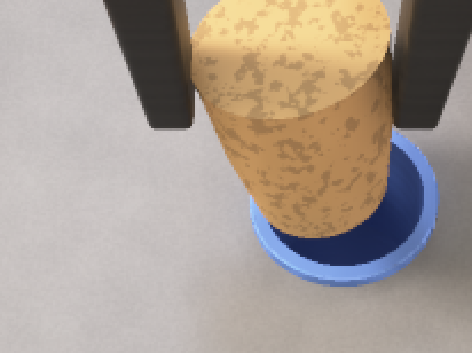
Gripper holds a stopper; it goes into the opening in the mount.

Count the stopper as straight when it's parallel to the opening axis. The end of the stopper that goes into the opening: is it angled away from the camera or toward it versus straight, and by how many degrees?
Toward the camera, 5.9°
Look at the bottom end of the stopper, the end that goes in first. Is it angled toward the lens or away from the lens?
toward
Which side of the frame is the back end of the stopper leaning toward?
Left
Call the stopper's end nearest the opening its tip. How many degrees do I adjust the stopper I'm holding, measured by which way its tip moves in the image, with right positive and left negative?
-7.1°
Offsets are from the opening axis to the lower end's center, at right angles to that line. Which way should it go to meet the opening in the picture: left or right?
Right
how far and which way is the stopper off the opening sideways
4 mm left
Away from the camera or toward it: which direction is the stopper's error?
Away from the camera.
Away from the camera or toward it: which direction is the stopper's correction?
Toward the camera.
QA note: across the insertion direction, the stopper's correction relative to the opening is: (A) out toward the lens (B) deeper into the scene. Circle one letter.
A
